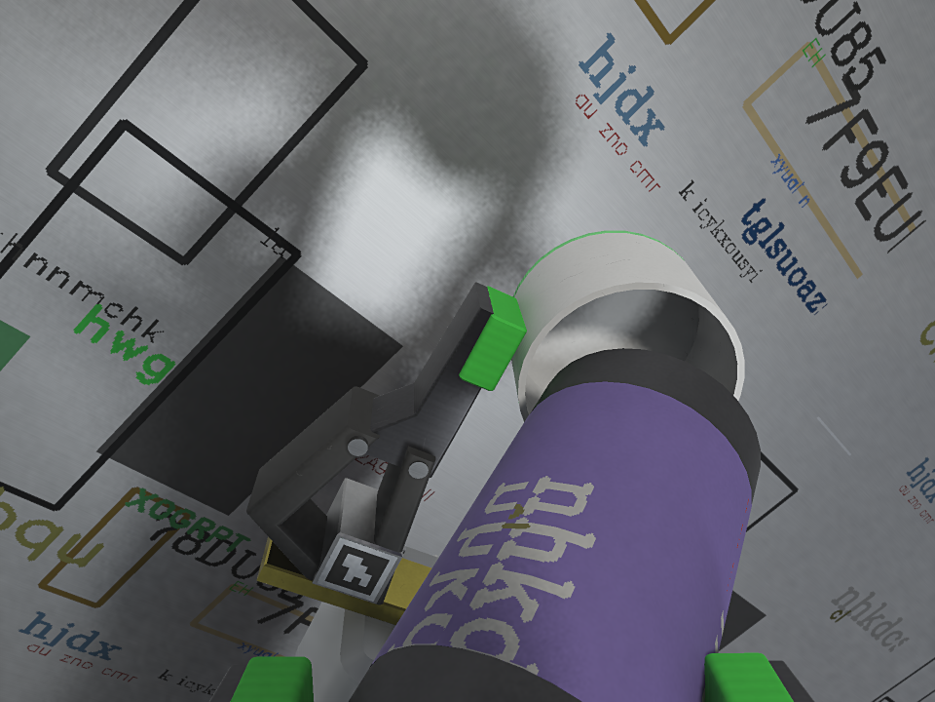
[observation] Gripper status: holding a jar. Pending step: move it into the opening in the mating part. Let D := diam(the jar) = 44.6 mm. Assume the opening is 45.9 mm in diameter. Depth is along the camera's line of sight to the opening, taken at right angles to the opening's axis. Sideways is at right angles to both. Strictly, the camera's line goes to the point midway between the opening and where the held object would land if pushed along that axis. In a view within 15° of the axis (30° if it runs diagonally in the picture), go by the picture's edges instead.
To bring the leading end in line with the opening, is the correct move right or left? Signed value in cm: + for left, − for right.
-0.1
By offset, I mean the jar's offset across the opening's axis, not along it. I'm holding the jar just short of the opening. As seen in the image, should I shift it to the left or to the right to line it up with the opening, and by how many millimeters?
To the right, 1 mm
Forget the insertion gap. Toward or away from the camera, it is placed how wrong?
Too far away from the camera
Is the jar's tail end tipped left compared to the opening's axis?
Yes
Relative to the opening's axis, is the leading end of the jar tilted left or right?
Right
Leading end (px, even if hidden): x=645, y=437
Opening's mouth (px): x=631, y=386
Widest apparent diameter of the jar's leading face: 207 px
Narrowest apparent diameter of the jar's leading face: 153 px
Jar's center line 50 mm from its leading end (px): x=564, y=631
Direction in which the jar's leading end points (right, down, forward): [0.42, -0.52, 0.75]
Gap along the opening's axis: 1.4 cm
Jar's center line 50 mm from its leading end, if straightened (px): x=726, y=633
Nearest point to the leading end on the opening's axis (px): x=646, y=423
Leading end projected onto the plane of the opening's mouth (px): x=630, y=400
